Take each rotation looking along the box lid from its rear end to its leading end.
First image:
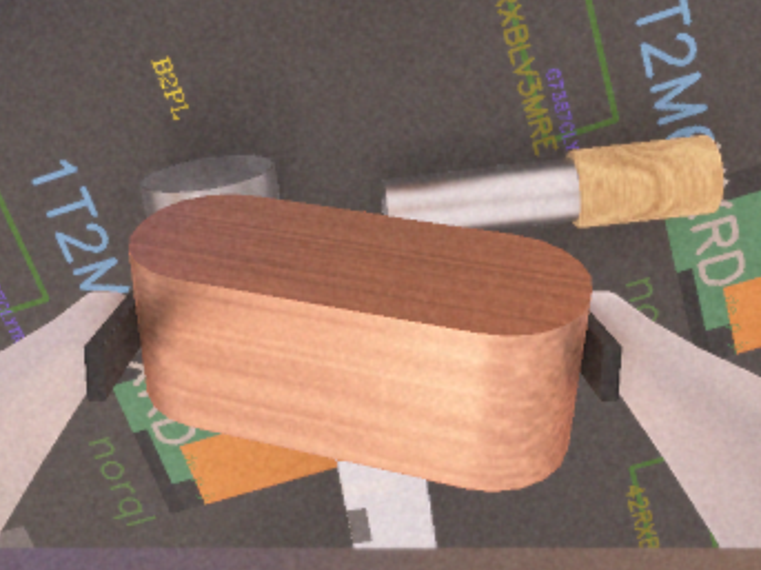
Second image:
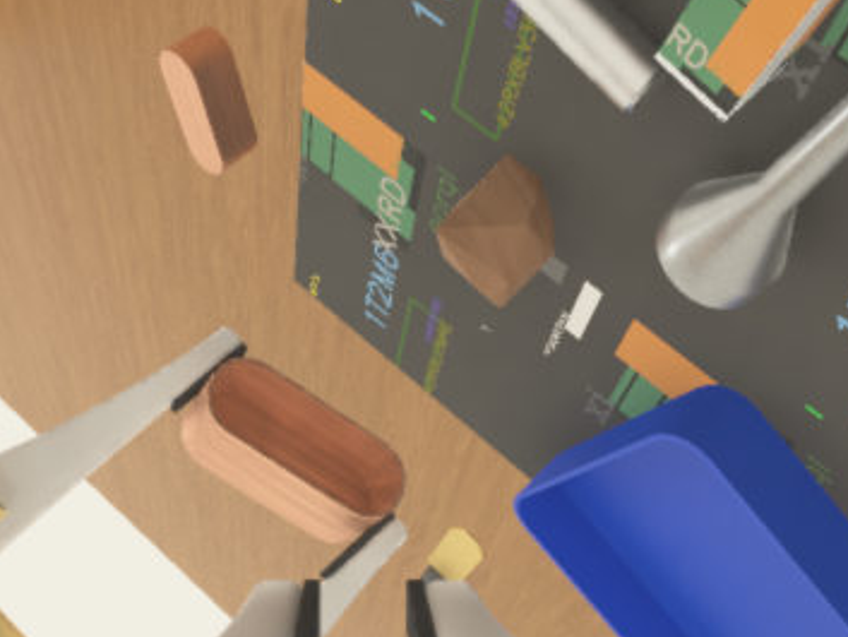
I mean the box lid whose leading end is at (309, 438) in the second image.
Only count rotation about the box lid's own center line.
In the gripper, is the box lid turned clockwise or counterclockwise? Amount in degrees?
clockwise, 18 degrees
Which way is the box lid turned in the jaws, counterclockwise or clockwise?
clockwise
